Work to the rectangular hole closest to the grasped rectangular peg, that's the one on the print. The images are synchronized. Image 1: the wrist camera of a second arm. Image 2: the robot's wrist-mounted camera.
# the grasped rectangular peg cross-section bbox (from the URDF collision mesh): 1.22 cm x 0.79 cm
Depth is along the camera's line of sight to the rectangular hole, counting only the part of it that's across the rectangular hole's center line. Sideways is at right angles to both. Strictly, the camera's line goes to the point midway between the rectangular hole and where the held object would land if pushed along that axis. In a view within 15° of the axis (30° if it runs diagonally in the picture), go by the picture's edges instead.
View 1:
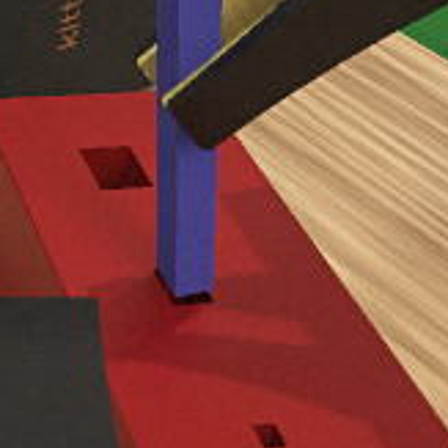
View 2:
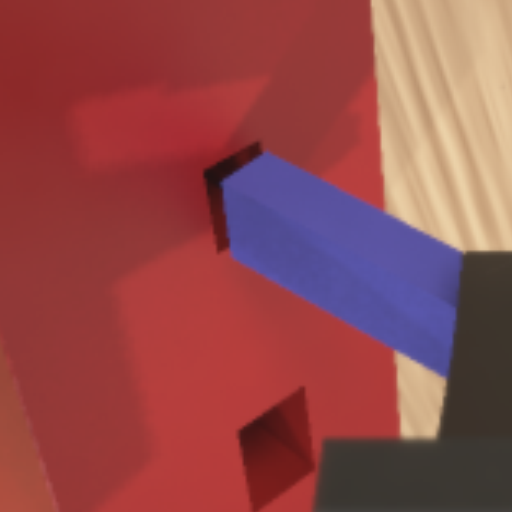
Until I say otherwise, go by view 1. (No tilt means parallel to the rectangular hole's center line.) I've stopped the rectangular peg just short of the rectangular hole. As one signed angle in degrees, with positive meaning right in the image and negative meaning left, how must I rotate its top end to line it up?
7.6°
